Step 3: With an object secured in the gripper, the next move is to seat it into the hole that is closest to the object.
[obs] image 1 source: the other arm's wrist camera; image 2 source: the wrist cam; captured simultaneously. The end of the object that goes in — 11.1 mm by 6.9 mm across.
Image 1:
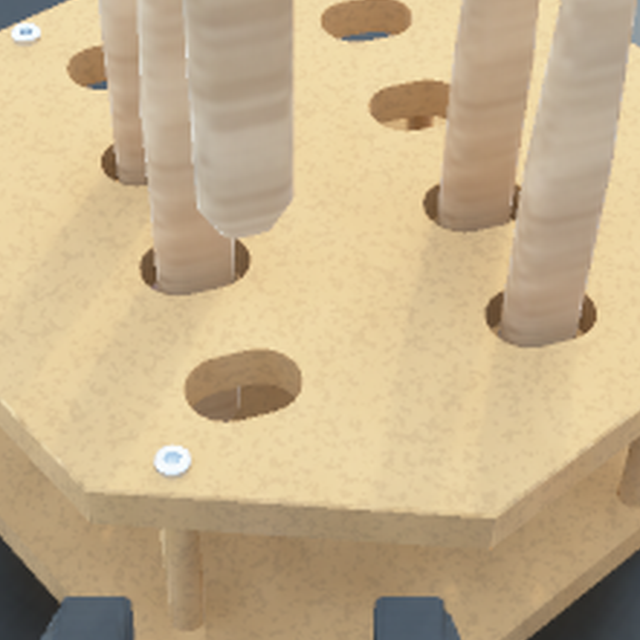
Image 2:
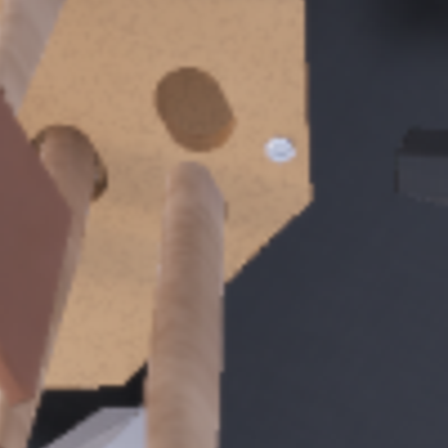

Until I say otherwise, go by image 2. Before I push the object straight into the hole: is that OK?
Yes. It's lined up and straight, so guide it straight in.

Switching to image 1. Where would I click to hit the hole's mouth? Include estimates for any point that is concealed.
(243, 384)

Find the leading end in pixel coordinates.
(246, 223)

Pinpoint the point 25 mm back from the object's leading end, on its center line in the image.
(239, 41)

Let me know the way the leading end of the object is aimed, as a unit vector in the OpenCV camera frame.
[-0.02, 0.64, 0.77]

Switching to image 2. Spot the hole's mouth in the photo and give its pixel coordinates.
(194, 110)

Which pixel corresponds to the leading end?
(196, 182)

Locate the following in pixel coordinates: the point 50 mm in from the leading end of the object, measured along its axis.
(185, 356)

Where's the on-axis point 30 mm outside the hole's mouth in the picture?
(187, 190)

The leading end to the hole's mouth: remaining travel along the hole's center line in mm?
29.5 mm

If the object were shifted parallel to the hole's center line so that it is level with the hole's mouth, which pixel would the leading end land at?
(202, 103)

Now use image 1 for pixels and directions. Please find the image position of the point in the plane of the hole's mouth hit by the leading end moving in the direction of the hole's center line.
(251, 393)
